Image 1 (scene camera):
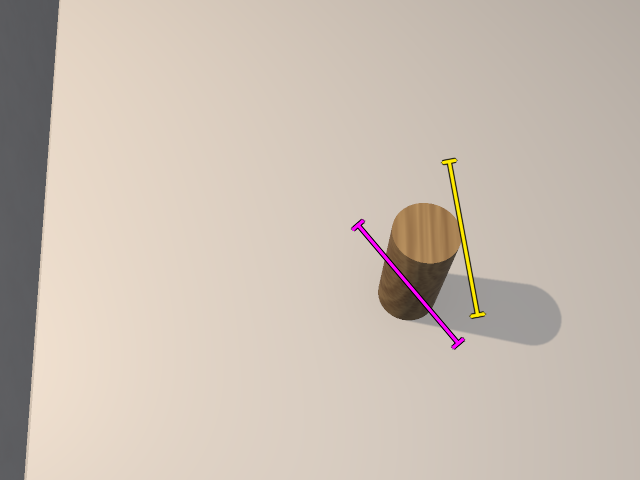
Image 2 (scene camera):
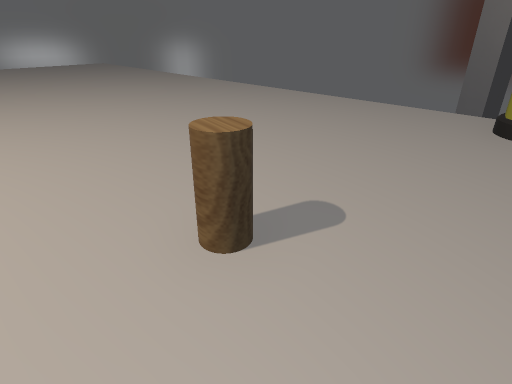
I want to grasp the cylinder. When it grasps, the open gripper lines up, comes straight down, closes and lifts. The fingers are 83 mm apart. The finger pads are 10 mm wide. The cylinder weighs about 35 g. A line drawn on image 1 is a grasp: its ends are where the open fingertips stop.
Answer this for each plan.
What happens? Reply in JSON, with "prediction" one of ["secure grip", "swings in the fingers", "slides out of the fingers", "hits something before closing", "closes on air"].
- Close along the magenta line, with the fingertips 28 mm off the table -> {"prediction": "secure grip"}
